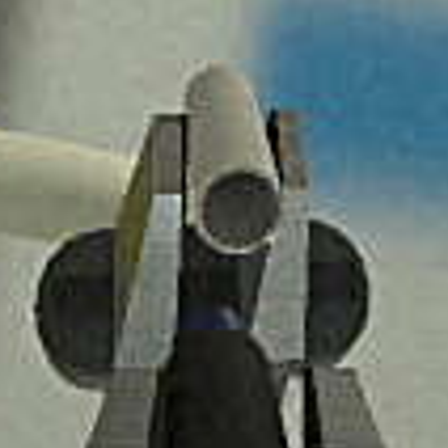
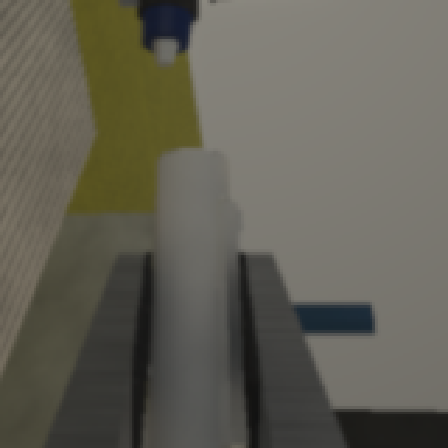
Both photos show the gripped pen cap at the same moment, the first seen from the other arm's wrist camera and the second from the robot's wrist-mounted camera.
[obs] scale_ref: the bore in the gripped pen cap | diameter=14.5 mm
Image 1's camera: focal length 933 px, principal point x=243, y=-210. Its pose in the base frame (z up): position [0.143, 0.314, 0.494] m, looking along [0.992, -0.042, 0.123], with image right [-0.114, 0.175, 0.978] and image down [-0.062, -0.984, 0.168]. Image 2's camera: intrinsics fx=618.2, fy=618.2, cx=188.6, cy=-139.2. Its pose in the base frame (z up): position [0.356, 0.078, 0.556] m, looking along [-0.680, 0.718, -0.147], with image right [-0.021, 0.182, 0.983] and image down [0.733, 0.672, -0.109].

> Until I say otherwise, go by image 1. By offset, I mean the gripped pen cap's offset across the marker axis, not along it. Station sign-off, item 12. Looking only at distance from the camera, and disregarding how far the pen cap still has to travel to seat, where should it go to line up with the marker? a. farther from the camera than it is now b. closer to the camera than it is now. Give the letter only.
a
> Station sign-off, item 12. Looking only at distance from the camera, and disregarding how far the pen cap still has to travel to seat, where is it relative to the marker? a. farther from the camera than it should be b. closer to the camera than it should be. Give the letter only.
b
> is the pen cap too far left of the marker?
no
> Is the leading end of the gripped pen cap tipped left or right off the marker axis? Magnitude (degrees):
Left, 2°
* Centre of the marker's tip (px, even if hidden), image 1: x=206, y=322
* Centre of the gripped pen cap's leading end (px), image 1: x=239, y=210
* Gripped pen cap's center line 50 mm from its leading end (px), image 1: x=219, y=101
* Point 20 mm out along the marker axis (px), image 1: x=196, y=253
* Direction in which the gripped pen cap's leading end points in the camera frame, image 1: [0.10, 0.07, -0.99]
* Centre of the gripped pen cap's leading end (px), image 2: x=193, y=159
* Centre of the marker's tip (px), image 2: x=164, y=63
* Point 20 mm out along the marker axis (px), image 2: x=157, y=147
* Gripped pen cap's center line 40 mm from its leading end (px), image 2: x=192, y=379
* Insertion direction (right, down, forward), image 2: [0.04, -0.74, 0.68]
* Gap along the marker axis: 20.0 mm
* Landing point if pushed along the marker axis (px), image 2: x=196, y=77
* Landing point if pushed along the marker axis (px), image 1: x=256, y=273
